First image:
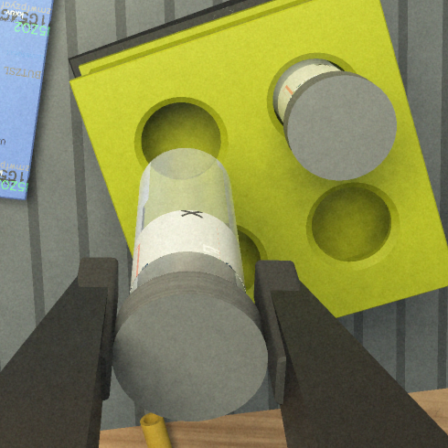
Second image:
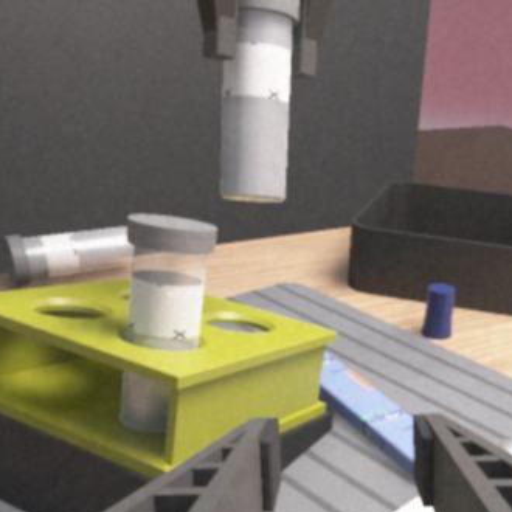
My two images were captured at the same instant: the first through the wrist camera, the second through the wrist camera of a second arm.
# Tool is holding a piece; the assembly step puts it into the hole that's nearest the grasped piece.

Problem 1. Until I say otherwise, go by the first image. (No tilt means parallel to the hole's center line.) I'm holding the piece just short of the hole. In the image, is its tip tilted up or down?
Up
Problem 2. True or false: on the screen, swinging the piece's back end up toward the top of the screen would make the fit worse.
False
